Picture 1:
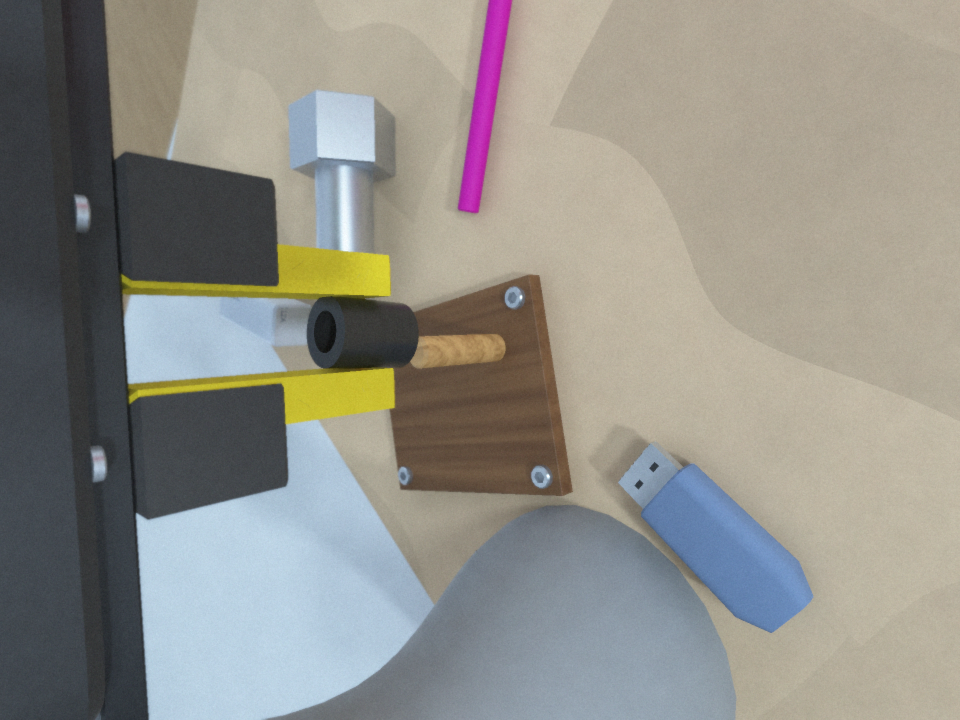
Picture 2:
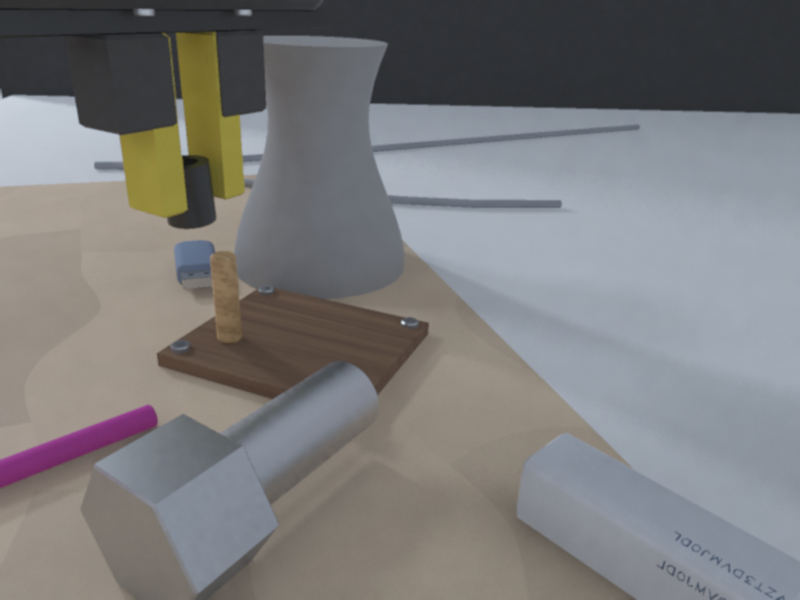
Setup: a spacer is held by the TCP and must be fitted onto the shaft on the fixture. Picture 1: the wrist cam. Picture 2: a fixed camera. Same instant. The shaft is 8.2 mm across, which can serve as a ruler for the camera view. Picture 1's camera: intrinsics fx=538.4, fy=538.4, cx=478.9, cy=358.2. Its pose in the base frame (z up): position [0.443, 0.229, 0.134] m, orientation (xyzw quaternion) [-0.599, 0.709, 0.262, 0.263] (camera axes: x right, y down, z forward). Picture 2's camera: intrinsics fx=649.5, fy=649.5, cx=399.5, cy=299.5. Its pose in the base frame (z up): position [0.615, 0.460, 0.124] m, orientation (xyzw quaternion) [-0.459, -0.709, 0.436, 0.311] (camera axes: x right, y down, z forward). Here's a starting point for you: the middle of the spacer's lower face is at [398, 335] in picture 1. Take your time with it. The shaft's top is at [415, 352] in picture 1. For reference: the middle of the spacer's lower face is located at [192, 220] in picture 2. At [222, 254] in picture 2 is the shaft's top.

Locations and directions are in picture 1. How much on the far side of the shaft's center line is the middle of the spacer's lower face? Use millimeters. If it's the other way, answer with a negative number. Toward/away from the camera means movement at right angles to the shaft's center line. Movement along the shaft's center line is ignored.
-7.7
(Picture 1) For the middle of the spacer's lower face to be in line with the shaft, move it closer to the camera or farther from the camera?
farther
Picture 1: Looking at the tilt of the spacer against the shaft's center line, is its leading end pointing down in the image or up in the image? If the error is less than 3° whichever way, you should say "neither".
down
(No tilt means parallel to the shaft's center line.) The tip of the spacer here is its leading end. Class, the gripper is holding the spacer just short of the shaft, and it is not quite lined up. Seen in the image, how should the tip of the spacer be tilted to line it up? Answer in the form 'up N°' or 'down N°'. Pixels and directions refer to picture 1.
up 3.8°
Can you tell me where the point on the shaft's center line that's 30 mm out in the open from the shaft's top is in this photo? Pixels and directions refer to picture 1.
[307, 359]
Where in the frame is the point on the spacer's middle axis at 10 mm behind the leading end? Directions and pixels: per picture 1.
[361, 333]
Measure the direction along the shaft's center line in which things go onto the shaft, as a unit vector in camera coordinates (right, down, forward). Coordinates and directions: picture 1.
[0.69, -0.06, 0.72]
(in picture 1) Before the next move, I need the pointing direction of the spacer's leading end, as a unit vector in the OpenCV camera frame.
[0.69, 0.01, 0.72]
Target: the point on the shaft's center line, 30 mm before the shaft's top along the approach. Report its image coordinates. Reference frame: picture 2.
[215, 162]
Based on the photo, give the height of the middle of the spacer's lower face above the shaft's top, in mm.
11.0
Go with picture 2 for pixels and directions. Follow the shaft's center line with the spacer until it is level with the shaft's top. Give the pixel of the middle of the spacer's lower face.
[195, 253]
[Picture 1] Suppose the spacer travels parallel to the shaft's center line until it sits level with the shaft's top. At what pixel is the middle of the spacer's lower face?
[434, 334]
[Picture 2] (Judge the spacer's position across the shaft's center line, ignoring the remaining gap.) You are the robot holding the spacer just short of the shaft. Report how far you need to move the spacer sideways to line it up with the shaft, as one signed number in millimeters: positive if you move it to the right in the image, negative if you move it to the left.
+8.4 mm
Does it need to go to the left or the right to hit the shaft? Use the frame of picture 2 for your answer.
right
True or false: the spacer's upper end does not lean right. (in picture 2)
true
